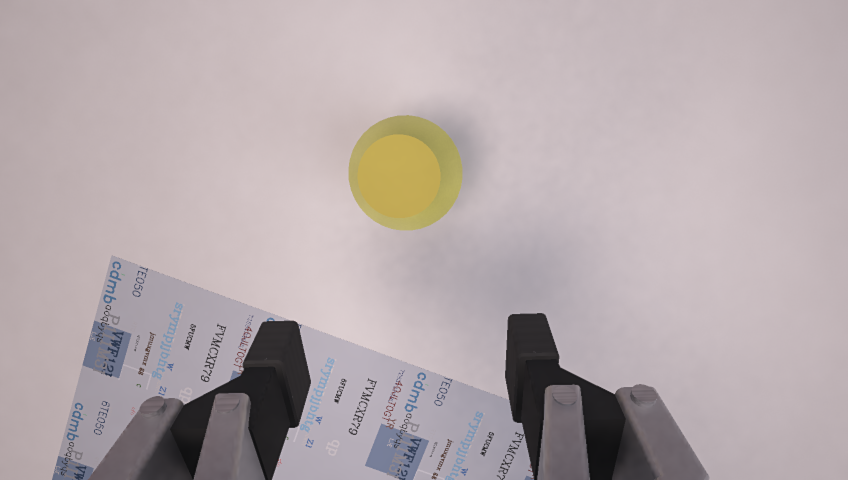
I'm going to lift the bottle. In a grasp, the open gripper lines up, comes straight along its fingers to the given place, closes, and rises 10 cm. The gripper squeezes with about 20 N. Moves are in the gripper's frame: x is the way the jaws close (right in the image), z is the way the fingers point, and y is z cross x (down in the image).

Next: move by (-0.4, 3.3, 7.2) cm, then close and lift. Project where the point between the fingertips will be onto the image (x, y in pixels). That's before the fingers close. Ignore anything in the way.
(408, 292)

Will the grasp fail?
Yes
